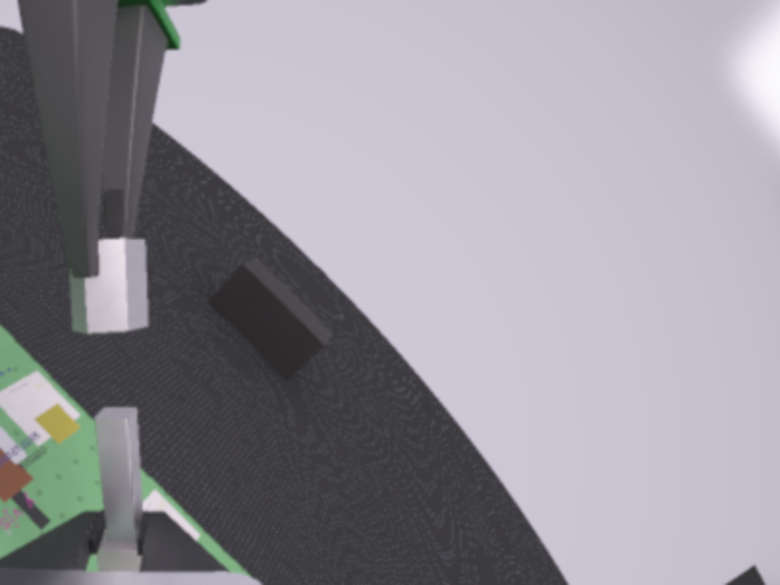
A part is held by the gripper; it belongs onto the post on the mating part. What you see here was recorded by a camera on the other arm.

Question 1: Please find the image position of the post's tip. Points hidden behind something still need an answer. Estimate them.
[115, 412]
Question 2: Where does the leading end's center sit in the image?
[110, 328]
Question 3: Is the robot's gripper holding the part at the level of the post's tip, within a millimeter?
no
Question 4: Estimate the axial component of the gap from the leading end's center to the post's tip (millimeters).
23.1 mm
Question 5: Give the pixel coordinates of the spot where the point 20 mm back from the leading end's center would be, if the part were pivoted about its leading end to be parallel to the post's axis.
[106, 252]
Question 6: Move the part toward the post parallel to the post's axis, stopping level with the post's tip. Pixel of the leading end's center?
[116, 412]
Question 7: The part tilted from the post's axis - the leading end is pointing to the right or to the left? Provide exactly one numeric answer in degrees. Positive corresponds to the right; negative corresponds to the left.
0
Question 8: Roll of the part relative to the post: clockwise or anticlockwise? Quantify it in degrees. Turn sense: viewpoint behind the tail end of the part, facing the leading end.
clockwise, 16 deg
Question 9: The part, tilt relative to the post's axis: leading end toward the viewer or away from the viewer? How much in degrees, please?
toward, 2 deg
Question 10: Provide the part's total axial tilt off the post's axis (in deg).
2 deg
